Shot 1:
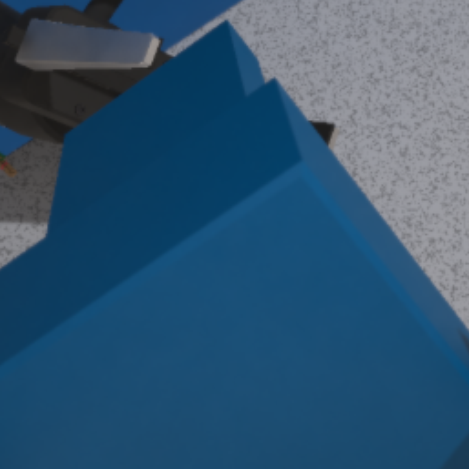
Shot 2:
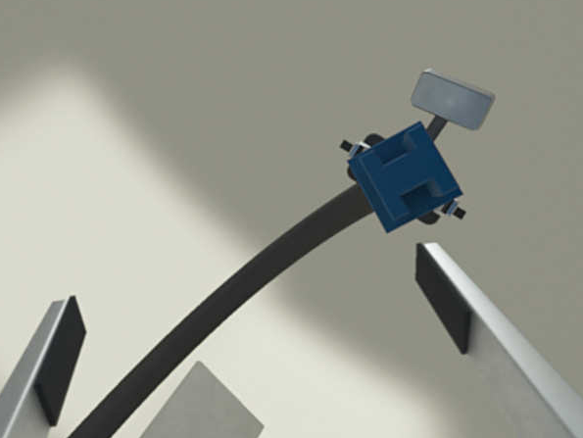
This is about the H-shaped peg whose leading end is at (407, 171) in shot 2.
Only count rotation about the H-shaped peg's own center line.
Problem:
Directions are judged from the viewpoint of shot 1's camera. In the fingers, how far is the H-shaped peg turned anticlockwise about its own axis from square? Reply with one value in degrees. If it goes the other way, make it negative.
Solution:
+30

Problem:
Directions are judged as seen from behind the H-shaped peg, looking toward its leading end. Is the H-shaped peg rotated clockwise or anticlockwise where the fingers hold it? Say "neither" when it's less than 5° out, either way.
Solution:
Anticlockwise
